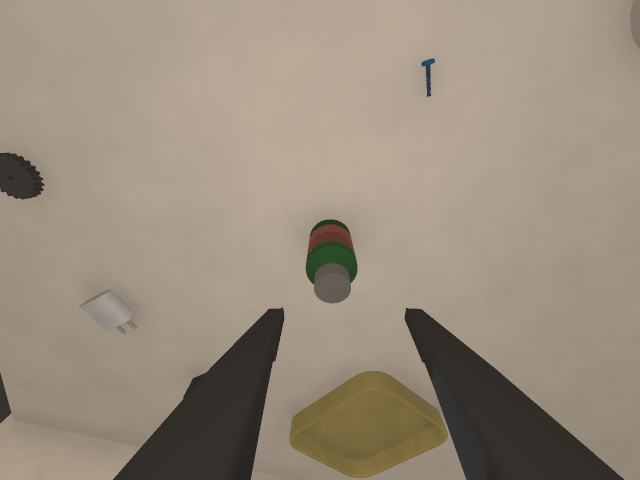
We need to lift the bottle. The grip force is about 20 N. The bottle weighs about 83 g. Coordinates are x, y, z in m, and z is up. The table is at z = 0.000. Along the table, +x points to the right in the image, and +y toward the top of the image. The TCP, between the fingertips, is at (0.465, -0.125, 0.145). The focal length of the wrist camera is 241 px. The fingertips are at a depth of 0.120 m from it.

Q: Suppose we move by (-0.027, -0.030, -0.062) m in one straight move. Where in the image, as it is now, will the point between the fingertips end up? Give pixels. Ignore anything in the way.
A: (301, 286)

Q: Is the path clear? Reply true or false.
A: false

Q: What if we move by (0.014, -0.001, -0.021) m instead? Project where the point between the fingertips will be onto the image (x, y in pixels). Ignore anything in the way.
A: (366, 289)

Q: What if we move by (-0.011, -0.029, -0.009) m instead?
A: (321, 340)

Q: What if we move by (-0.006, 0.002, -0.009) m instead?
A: (331, 297)

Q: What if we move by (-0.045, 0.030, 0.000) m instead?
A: (246, 259)
